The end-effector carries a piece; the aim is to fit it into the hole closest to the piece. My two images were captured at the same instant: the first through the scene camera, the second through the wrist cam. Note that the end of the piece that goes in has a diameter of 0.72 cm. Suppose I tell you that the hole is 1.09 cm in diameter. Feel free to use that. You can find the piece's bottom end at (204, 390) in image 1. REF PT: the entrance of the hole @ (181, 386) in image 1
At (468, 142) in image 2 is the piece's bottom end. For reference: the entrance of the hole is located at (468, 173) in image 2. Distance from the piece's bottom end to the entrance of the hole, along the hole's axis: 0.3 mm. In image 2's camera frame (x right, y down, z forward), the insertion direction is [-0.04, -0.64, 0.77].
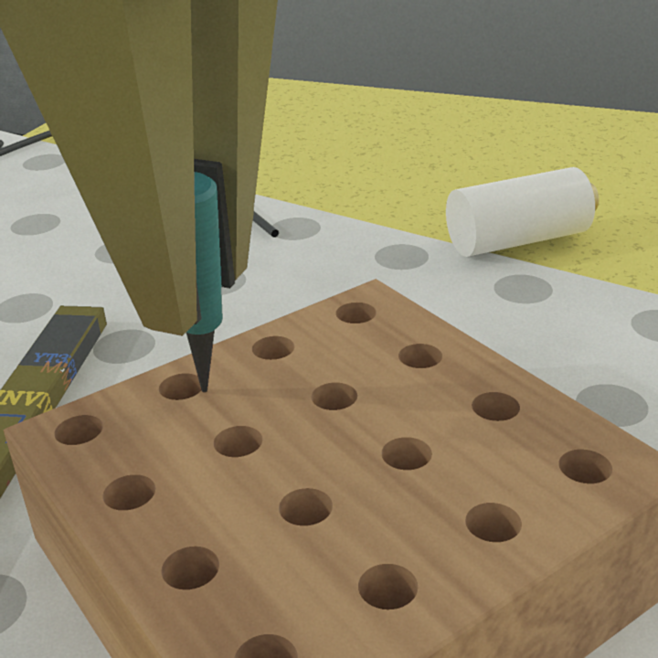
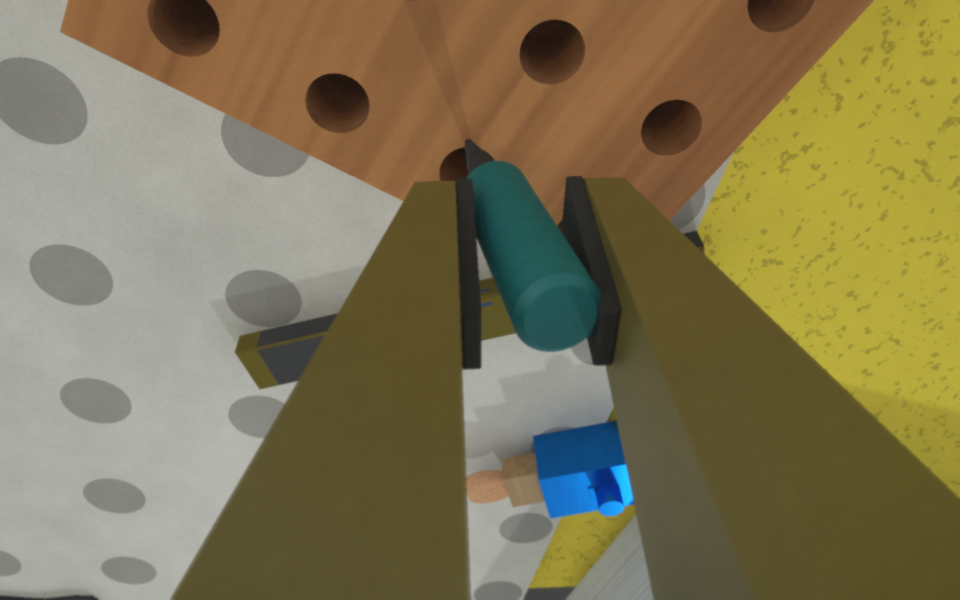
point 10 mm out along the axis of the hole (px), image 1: (175, 351)
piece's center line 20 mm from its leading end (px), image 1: (200, 329)
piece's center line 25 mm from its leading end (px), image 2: (497, 197)
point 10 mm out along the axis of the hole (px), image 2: (470, 202)
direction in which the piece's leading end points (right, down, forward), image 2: [-0.19, -0.51, 0.84]
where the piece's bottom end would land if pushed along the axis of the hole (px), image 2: (468, 142)
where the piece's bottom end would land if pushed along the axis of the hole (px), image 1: (204, 391)
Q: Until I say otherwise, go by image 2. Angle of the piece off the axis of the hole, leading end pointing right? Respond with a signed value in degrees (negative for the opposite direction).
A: -8.6
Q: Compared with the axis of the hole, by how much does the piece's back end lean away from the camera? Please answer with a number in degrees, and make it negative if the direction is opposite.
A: -8.2
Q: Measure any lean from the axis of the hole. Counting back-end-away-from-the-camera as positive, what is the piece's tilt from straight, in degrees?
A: -8.2 degrees
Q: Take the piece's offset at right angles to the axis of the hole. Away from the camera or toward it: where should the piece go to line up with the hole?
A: Away from it
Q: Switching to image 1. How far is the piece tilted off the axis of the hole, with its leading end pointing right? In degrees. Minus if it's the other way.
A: -2.5
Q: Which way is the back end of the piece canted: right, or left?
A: It's canted right.
